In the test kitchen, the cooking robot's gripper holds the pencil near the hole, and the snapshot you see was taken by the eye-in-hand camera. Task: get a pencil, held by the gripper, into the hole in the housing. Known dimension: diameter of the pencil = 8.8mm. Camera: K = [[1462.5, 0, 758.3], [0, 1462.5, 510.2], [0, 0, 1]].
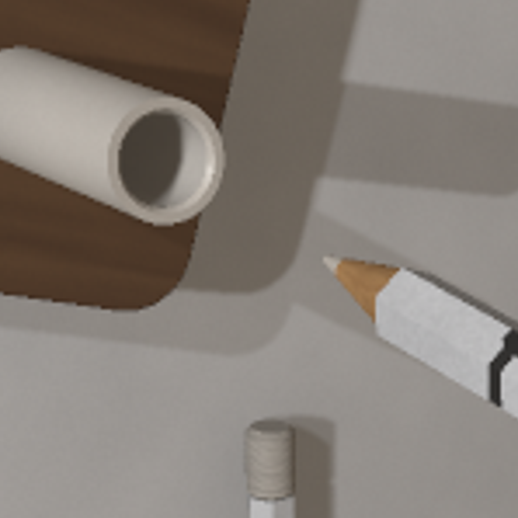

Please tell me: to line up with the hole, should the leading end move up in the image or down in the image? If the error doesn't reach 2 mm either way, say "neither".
up
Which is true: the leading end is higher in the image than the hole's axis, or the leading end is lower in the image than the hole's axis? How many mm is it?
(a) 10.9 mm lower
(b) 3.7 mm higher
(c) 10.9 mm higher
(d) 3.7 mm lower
d
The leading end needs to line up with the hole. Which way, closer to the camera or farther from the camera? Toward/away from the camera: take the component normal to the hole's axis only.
farther
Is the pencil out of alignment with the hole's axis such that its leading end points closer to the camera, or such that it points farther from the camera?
closer
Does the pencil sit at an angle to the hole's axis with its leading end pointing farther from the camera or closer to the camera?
closer
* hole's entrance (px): (167, 161)
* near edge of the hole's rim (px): (125, 144)
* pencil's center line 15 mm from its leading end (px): (420, 313)
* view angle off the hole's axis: 33°
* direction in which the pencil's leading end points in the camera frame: [-0.79, -0.45, 0.42]
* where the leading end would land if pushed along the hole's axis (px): (137, 182)
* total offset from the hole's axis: 4.7 mm
